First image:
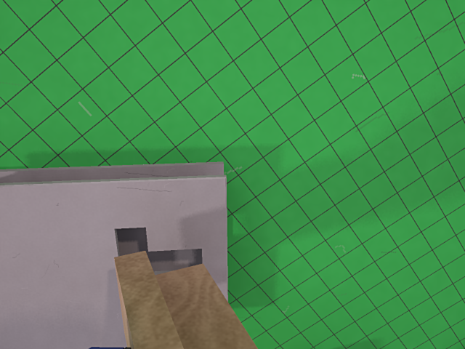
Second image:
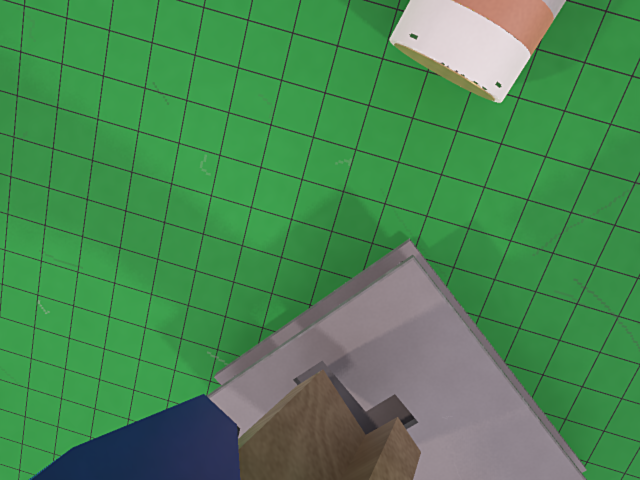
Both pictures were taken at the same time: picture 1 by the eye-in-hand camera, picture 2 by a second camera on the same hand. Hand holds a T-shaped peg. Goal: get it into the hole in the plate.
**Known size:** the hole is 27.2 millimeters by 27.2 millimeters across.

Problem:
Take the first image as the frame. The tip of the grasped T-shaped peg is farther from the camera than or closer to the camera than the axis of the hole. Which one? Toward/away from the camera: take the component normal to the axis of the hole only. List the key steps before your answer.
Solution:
The first image: leading end at (163,285), hole at (161,263)
The second image: leading end at (340,427), hole at (341,409)
Let g be the gap along the axis, d the offset away from the first image's camera, and s the offset to the right in the first image
s ≈ 1.7 mm
In the first image it looks 6.5 mm out along the axis: 0.56 g + 0.83 d - 0.01 s = 6.5
In the second image it looks 3.8 mm out along the axis: 0.58 g - 0.44 d - 0.69 s = 3.8
Solving: g = 9.6 mm, d = 1.4 mm
So: farther
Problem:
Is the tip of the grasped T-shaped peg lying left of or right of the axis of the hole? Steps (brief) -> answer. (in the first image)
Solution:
Leading end at (163,285), hole at (161,263)
Gap along the axis ≈ 9.6 mm
Pushed straight in, it lands at (165,267)
Its miss has a component of 5.1 px right
Scale that way ≈ 3.04 px/mm
Offset = 5.1 / 3.04 = 1.7 mm
So: right
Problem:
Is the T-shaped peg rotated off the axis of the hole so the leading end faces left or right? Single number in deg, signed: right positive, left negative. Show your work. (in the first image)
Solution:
Leading end at (163,285)
20 mm back along its center line: (180,327)
If it were straight, that would be at (156,334)
The difference has a component of 22.6 px right
At about 3.86 px/mm, that's 22.6 / 3.86 = 5.9 mm
Its back end leans asin(5.9 / 20) = 17° that way, so its leading end points left
So: -17
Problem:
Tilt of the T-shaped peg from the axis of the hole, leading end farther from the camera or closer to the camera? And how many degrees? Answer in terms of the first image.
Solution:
6° farther
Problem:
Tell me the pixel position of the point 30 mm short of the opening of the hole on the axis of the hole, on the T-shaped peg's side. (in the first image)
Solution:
(150,330)
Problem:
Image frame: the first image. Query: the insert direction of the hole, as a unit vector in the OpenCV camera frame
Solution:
[-0.09, -0.35, 0.93]
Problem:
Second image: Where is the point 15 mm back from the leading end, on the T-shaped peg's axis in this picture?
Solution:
(319,457)
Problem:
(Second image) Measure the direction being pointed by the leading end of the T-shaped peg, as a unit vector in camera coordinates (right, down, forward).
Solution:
[0.32, -0.06, 0.94]
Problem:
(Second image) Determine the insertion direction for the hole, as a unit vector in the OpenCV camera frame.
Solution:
[0.11, -0.29, 0.95]
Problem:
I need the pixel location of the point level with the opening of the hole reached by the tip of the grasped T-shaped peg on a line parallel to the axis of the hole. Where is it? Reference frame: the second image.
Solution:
(343,402)
